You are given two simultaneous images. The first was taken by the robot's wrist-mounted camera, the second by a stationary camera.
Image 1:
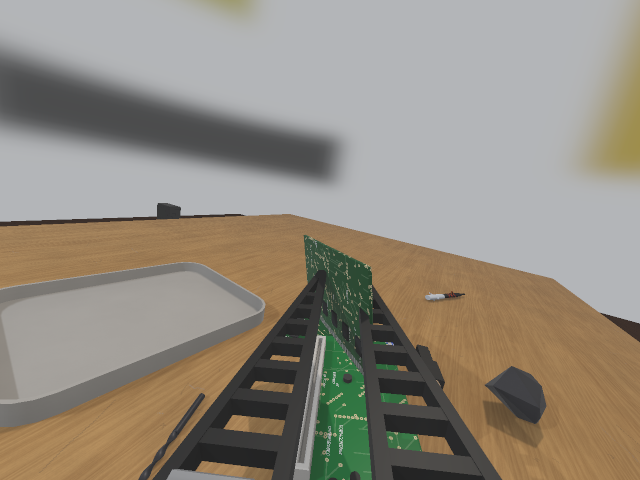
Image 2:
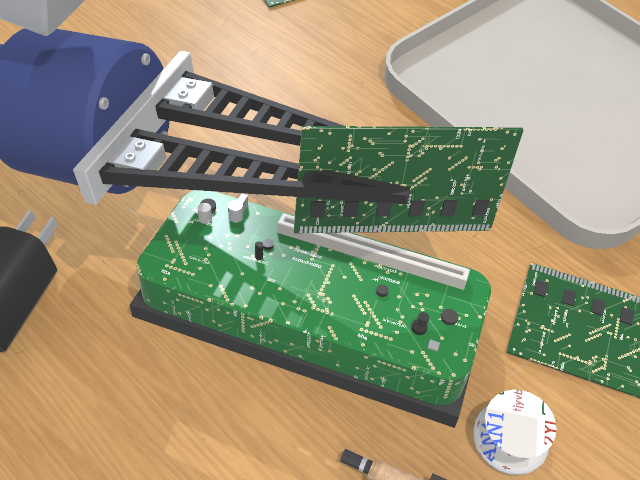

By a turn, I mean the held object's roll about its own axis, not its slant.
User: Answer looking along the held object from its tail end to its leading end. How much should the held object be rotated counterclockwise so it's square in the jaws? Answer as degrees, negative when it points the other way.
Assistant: -26
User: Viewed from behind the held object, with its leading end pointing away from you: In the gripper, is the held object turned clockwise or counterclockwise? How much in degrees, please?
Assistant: counterclockwise, 26°
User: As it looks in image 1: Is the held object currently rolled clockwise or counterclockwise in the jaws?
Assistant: counterclockwise
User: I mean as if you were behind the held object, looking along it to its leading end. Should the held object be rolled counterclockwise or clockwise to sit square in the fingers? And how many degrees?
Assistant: clockwise, 26°
